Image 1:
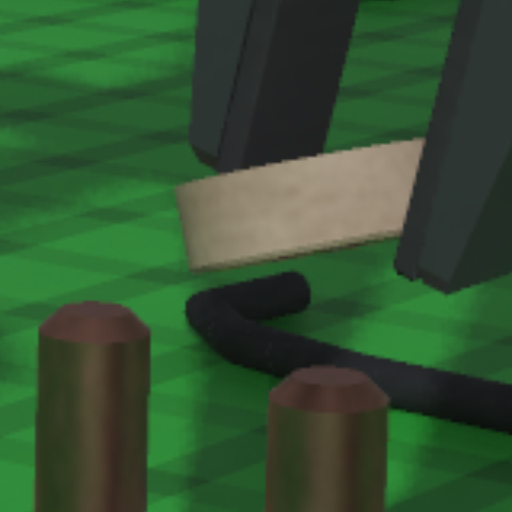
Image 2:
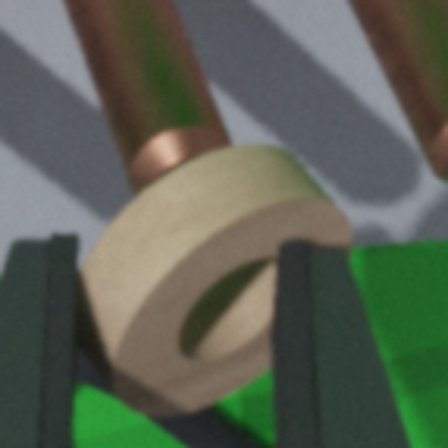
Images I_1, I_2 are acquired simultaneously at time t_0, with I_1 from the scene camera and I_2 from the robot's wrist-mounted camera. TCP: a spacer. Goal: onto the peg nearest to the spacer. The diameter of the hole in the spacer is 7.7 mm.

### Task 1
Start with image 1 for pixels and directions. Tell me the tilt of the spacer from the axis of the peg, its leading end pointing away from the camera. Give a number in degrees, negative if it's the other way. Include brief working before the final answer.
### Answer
If it were straight, the spacer would be seen about 78° from end-on
It's seen about 91° from end-on
Its tail end leans 91 - 78 = 13° away from the camera, so its leading end points towards the camera
=> -13
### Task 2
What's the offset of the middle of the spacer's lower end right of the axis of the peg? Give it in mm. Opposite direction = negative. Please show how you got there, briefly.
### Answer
Leading end at [334, 249], peg at [329, 375]
Gap along the axis ≈ 8.3 mm
Pushed straight on, it lands at [329, 395]
Its miss has a component of 1.0 px right
Scale that way ≈ 17.84 px/mm
Offset = 1.0 / 17.84 = 0.1 mm
=> 0.1
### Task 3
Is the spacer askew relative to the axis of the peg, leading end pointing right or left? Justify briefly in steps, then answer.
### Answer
Leading end at [334, 249]
10 mm back along its center line: [301, 71]
If it were straight, that would be at [340, 70]
The difference has a component of 39.0 px left
At about 18.07 px/mm, that's 39.0 / 18.07 = 2.2 mm
Its tail end leans asin(2.2 / 10) = 13° that way, so its leading end points right
=> right
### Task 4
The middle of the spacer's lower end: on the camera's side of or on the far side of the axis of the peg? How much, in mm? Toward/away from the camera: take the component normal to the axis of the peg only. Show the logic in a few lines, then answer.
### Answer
Image 1: leading end at [334, 249], peg at [329, 375]
Image 2: leading end at [186, 250], peg at [188, 182]
Let g be the gap along the axis, d the offset away from image 1's camera, and s the offset to the right in image 1
s ≈ 0.1 mm
In image 1 it looks 7.0 mm out along the axis: 0.97 g + 0.24 d = 7.0
In image 2 it looks 3.5 mm out along the axis: 0.75 g + 0.62 d + 0.21 s = 3.5
Solving: g = 8.3 mm, d = -4.5 mm
=> camera's side, 4.5 mm
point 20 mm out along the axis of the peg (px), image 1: [340, 27]
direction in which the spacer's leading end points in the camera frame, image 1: [0.18, 0.97, -0.14]
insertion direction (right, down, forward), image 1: [-0.02, 0.99, 0.10]
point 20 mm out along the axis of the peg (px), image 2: [289, 442]
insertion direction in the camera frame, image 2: [-0.27, -0.62, 0.74]
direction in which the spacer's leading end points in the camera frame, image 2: [-0.55, -0.59, 0.60]
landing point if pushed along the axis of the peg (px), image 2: [148, 148]
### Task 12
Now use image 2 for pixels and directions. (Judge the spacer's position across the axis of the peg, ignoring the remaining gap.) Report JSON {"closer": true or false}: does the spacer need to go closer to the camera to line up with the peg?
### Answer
{"closer": false}
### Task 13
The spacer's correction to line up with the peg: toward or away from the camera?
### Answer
Away
